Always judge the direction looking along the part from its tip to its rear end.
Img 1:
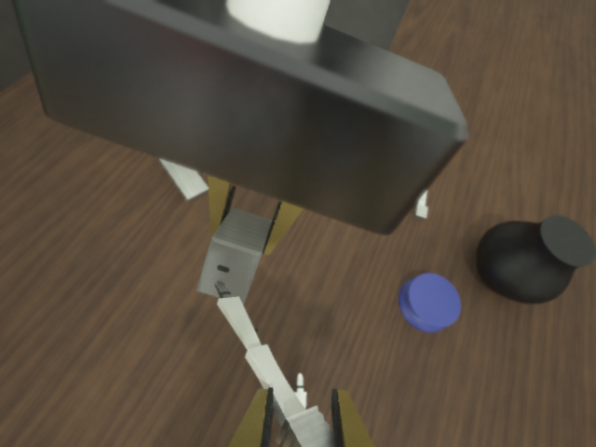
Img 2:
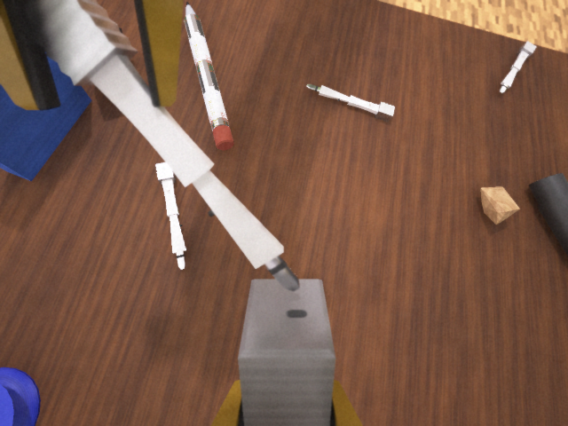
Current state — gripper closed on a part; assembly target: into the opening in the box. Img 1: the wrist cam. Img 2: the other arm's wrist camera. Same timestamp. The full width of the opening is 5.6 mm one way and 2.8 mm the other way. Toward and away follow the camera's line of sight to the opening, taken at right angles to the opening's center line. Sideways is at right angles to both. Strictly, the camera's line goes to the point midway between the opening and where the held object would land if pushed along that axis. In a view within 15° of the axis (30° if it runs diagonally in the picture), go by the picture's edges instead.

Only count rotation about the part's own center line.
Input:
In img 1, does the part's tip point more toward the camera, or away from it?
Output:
away

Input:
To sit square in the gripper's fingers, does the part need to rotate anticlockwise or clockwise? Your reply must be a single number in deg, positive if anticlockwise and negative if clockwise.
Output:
-22

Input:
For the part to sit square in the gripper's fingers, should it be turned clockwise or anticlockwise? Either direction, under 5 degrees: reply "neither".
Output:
clockwise

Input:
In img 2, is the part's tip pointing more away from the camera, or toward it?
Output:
away
